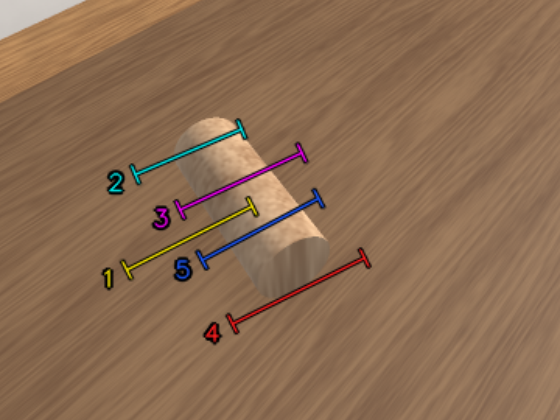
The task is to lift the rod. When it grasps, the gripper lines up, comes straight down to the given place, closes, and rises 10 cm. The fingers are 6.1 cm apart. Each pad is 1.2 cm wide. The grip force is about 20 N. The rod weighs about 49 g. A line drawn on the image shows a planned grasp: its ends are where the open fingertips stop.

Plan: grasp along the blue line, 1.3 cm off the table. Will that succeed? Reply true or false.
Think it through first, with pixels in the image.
Open fingertips: (202, 260) and (318, 198)
Way in: clear.
The fingers overlap it by 2.2 cm from their tips.
Width at the pads: 3.4 cm
Once gripped, the pads press on it head-on.
Weight: about 49 g
Center of mass: (246, 201), 1.4 cm horizontally from the middle of where it's gripped
The pads can hold that.
Answer: true
